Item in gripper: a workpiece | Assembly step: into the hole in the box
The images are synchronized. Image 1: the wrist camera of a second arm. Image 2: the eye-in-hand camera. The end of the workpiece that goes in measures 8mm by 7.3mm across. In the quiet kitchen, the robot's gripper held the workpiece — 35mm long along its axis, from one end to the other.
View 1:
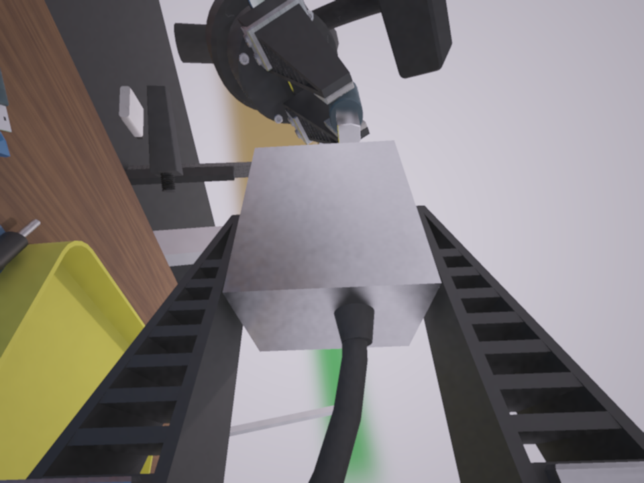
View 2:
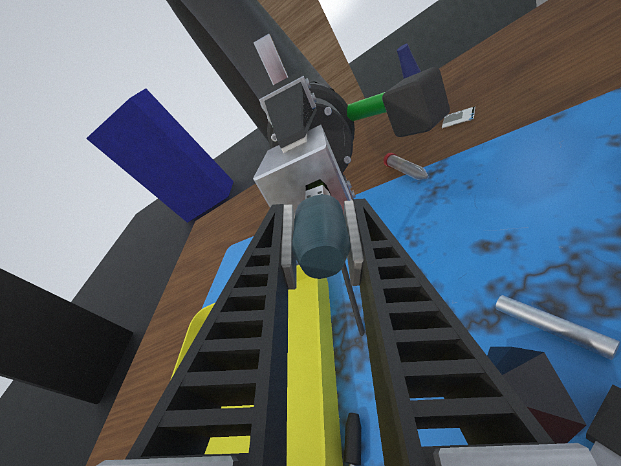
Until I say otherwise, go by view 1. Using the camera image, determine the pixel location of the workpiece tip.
[349, 135]
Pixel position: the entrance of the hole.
[340, 172]
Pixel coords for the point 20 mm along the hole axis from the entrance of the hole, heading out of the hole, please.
[336, 135]
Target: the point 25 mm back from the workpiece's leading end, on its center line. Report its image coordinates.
[343, 101]
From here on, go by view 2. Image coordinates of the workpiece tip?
[317, 197]
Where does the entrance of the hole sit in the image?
[316, 191]
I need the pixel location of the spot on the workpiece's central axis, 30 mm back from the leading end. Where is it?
[321, 249]
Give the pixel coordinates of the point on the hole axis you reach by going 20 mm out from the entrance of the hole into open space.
[318, 214]
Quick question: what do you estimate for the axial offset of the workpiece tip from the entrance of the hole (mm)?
17.1 mm
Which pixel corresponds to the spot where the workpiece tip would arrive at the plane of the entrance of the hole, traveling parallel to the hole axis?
[316, 180]
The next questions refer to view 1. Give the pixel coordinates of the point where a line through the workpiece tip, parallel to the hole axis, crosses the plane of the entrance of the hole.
[354, 166]
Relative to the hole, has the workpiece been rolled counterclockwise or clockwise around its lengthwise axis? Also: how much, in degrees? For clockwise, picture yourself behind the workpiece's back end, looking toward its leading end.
clockwise, 4 degrees
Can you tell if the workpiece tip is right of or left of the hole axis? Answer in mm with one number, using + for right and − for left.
4.3
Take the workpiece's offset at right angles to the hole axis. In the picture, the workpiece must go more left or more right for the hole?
More left
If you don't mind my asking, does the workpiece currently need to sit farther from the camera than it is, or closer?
farther
